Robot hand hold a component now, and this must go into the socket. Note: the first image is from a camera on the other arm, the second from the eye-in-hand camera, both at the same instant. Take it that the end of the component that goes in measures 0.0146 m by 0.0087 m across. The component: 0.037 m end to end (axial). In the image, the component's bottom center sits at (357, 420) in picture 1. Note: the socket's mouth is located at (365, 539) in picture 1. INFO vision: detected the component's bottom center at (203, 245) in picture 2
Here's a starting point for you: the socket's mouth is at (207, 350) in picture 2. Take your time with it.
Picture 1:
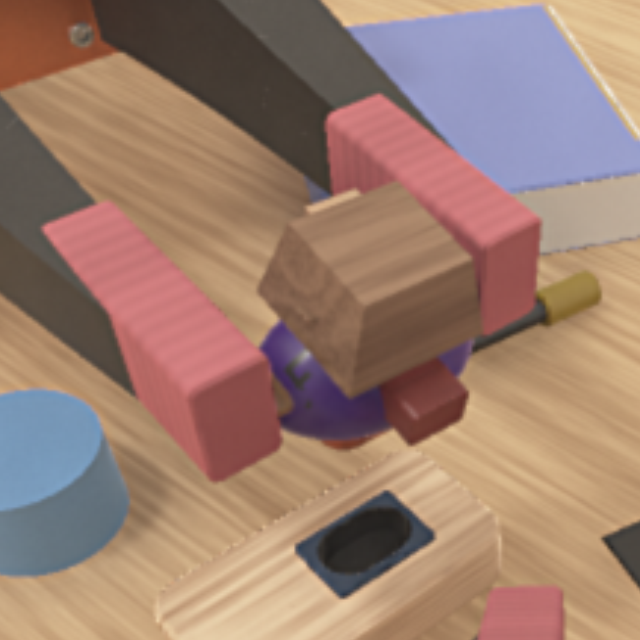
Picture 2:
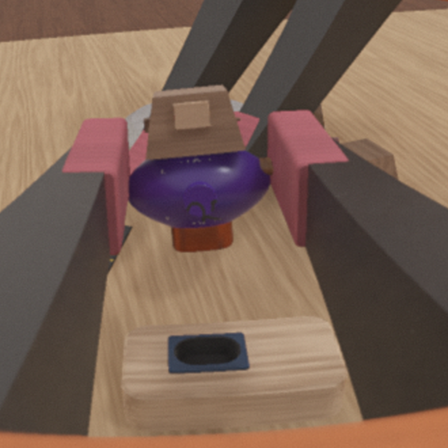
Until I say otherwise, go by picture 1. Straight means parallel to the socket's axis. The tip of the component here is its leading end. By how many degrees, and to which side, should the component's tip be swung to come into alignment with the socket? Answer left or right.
10 degrees, right
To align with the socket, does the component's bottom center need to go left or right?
Left
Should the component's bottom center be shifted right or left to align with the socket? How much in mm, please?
Left, 1.8 mm
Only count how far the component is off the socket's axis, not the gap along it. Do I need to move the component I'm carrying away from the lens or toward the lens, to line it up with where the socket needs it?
I need to move it away from the lens.
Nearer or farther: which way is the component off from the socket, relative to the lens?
Nearer
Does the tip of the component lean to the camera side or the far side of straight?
It leans to the far side, by 10°.
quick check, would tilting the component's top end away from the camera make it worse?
no
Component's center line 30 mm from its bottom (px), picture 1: (376, 280)
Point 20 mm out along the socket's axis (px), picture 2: (207, 288)
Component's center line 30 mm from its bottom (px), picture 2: (192, 121)
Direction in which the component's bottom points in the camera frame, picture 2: [0.10, 0.99, 0.04]
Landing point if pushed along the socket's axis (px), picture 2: (204, 343)
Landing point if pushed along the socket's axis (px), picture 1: (377, 546)
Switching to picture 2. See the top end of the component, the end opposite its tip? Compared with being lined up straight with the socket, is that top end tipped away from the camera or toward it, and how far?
Away from the camera, 13 degrees.
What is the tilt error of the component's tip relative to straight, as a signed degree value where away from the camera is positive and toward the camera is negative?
-13°
